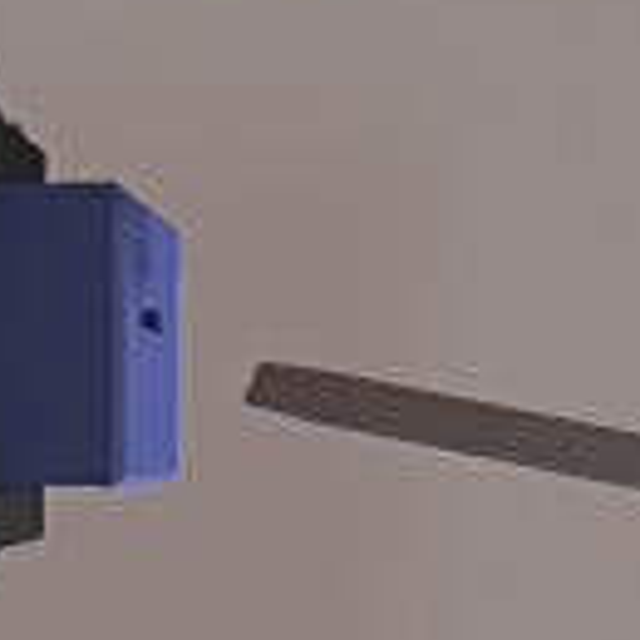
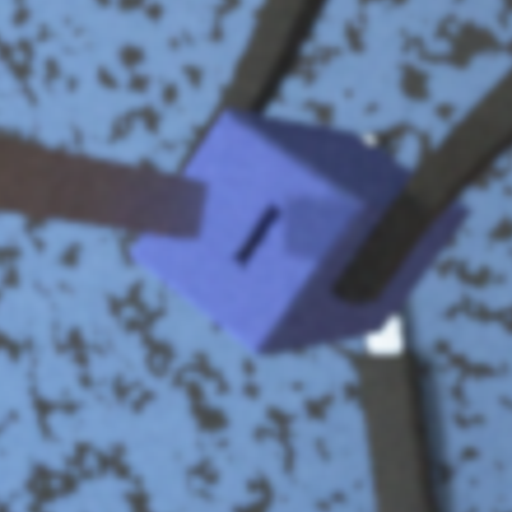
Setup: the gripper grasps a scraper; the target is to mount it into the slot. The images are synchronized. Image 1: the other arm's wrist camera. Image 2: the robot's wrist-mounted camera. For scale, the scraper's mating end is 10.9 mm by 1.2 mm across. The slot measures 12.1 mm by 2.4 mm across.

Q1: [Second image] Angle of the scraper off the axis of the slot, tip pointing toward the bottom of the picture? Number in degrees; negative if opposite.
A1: 5
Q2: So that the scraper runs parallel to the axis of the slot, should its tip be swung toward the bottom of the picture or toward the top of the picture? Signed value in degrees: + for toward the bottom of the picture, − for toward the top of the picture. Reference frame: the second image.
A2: -5
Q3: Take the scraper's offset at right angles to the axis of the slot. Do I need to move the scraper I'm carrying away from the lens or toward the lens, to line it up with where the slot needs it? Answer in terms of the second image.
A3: I need to move it toward the lens.
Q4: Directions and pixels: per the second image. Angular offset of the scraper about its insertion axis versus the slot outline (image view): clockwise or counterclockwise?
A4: counterclockwise
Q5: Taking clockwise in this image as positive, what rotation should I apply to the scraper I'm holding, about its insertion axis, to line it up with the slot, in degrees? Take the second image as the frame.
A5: +27°
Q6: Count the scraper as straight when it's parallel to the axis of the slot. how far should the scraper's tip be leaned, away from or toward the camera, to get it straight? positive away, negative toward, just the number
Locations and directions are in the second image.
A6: +10°
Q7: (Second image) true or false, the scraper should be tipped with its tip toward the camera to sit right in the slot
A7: false
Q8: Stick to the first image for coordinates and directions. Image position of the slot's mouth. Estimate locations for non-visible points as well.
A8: (151, 317)
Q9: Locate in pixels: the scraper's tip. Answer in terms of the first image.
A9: (251, 381)
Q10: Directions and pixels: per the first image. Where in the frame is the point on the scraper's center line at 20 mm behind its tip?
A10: (432, 418)
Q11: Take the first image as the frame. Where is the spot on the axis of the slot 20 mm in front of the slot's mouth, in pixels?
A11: (333, 316)
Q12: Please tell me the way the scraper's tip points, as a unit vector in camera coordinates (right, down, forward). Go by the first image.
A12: [-0.97, -0.20, 0.12]
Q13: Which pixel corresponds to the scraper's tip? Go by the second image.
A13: (202, 211)
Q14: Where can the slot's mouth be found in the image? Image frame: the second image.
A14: (258, 235)
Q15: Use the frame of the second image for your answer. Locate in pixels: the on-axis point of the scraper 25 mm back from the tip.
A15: (117, 195)
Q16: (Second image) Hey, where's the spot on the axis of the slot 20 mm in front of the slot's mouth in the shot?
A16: (214, 235)
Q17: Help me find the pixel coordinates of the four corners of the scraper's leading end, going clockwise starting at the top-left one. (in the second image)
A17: (206, 182), (209, 183), (199, 239), (196, 239)
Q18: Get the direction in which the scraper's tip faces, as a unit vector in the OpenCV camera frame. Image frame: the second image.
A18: [0.71, 0.10, 0.70]
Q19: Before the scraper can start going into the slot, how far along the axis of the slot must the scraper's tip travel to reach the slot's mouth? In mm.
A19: 11.2 mm
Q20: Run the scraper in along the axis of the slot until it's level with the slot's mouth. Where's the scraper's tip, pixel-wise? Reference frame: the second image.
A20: (227, 212)
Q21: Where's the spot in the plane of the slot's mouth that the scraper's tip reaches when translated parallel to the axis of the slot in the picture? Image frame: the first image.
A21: (151, 381)
